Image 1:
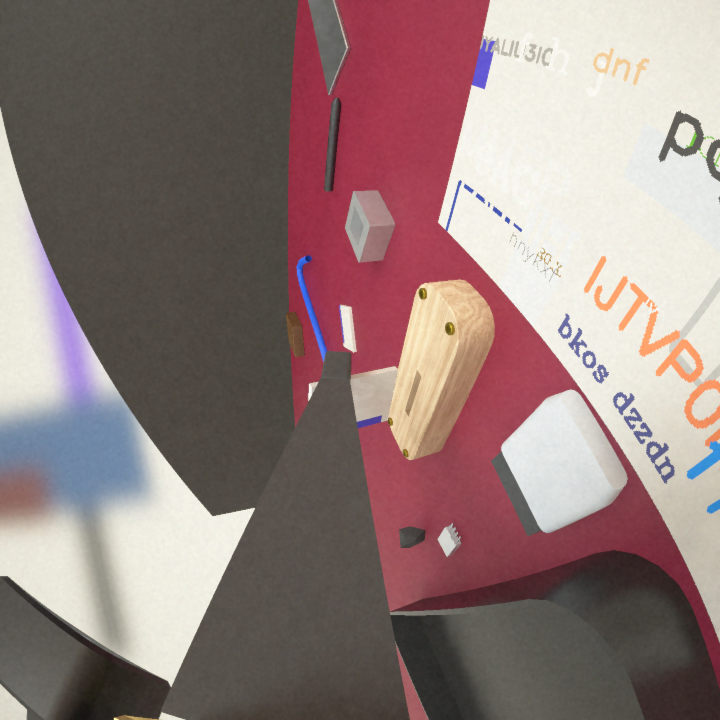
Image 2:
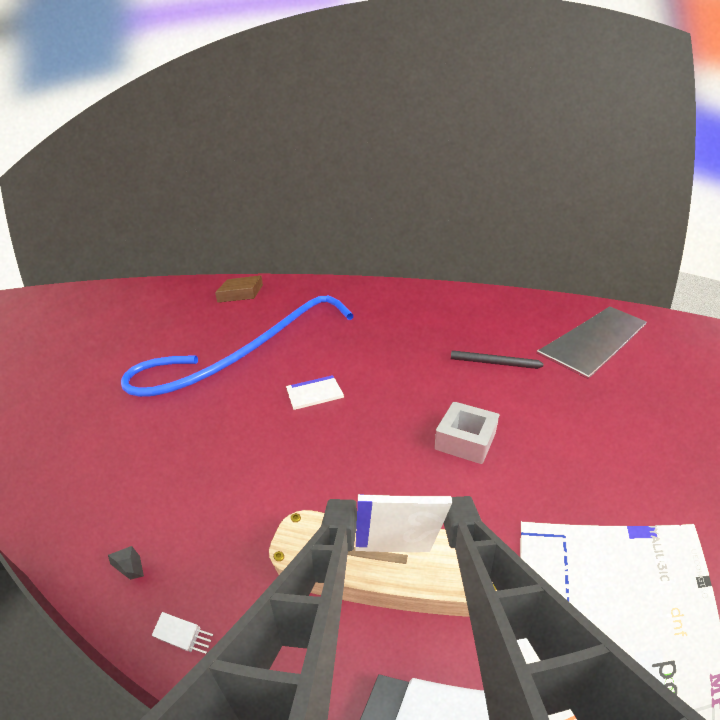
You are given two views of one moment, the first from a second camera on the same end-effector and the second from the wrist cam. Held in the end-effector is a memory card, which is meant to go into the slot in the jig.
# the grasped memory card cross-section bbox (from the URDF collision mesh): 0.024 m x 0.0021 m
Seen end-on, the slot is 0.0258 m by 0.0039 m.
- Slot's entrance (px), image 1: (412, 394)
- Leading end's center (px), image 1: (391, 394)
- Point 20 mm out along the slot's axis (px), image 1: (366, 405)
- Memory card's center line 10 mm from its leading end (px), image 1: (367, 400)
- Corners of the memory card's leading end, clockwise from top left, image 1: (395, 366), (398, 369), (388, 420), (385, 416)
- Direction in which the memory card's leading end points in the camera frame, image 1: [0.89, -0.16, 0.43]
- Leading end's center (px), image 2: (392, 549)
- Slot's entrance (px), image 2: (371, 554)
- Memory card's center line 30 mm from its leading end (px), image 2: (404, 503)
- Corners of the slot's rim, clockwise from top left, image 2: (337, 543), (408, 554), (406, 564), (334, 552)
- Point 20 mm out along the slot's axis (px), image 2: (368, 524)
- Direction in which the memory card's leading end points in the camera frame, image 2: [-0.04, 0.80, 0.60]
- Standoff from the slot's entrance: 12.1 mm
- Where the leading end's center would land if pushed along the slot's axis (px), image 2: (392, 565)
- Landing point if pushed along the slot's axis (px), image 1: (420, 387)

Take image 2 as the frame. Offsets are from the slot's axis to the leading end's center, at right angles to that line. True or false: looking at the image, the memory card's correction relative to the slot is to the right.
False

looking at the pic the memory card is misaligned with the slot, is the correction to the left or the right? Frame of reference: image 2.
to the left

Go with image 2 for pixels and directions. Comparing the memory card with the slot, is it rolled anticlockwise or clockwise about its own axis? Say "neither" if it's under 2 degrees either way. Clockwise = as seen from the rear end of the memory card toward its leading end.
Anticlockwise

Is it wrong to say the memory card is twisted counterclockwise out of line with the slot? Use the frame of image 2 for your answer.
No

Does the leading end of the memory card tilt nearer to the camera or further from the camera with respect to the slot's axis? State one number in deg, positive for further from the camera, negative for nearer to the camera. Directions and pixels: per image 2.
6

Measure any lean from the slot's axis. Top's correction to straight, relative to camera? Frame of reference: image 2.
6° away from the camera.

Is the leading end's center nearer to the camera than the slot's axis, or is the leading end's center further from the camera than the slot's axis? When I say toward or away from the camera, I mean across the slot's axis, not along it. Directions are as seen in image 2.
Nearer

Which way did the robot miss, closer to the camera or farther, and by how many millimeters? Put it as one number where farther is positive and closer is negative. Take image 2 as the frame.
-5.1 mm

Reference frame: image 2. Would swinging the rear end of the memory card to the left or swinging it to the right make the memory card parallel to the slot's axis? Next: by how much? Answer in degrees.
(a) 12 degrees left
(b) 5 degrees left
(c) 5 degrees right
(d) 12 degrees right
b

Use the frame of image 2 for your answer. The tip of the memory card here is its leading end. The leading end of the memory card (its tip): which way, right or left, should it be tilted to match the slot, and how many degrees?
Right, 5°

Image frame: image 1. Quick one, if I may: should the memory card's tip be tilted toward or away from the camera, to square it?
Toward
